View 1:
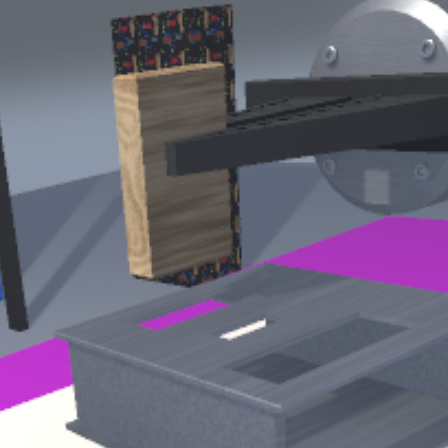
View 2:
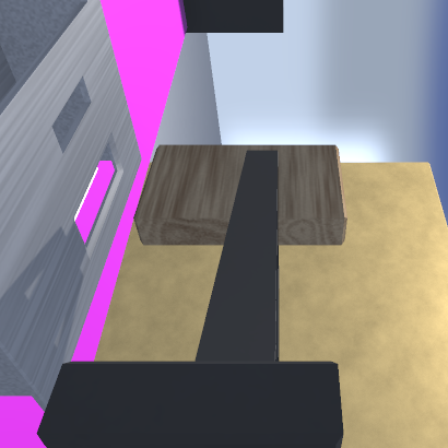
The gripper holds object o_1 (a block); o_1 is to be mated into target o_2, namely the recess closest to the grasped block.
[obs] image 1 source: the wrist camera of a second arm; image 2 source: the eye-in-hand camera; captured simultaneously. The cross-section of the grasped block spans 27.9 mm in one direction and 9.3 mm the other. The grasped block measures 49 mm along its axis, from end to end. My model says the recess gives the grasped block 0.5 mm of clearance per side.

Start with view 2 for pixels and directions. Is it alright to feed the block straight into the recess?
Yes. It's lined up and straight, so guide it straight in.
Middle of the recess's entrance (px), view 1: [184, 310]
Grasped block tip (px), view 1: [181, 266]
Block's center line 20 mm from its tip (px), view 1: [176, 190]
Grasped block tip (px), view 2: [148, 192]
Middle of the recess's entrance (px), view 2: [101, 191]
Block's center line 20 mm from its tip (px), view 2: [227, 192]
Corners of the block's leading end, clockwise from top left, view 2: [156, 148], [161, 170], [140, 240], [133, 217]
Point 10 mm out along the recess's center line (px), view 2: [140, 191]
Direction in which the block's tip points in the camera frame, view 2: [-1.00, 0.00, 0.00]
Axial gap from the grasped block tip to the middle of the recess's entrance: 12 mm
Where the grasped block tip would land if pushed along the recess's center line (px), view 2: [101, 192]
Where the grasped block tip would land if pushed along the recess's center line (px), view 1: [184, 310]
